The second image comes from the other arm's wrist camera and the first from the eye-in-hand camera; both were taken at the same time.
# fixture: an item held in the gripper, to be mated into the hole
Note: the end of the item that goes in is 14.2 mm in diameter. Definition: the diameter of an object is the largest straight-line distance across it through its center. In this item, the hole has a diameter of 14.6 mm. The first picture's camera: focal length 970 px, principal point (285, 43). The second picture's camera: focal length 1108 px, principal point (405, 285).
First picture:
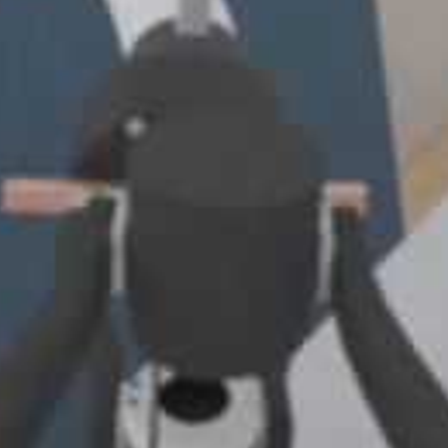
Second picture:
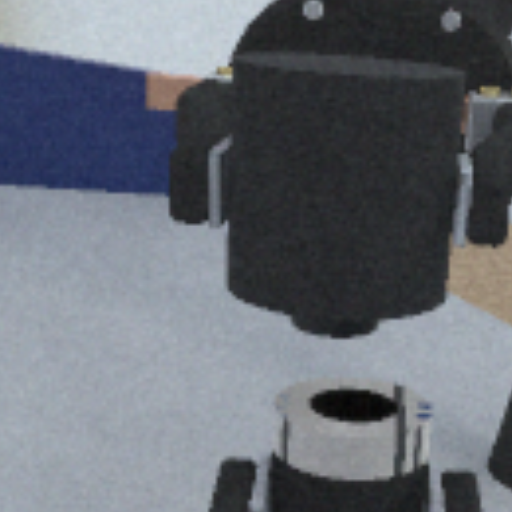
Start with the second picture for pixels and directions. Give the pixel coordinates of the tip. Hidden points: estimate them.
(334, 324)
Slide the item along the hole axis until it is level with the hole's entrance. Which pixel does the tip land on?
(330, 403)
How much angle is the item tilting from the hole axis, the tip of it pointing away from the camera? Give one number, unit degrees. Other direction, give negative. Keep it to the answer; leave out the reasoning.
0
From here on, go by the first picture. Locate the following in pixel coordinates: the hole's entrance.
(194, 397)
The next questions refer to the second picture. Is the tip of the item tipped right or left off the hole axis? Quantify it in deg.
0°
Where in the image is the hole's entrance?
(353, 405)
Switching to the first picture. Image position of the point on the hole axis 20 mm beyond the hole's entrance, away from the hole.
(198, 313)
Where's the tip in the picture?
(217, 342)
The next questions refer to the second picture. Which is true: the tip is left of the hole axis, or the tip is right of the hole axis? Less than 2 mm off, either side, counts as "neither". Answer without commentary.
Left
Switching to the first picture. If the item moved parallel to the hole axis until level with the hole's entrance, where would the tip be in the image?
(213, 397)
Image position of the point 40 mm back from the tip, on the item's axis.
(227, 156)
